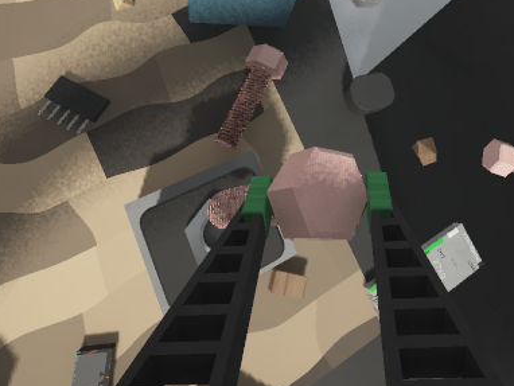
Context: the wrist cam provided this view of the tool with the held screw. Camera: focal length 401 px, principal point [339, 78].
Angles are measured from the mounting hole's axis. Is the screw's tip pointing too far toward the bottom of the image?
Yes
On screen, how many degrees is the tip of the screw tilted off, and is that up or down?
3°, down
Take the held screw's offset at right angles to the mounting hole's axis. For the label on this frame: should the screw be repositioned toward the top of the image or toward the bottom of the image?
Bottom
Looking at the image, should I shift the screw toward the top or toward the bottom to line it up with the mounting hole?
Shift it toward the bottom of the image.
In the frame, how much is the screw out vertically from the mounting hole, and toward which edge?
12.2 mm, toward the top edge
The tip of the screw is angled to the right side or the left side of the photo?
It is angled to the left side.
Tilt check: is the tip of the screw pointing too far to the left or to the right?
left
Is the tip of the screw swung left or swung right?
It's swung left.
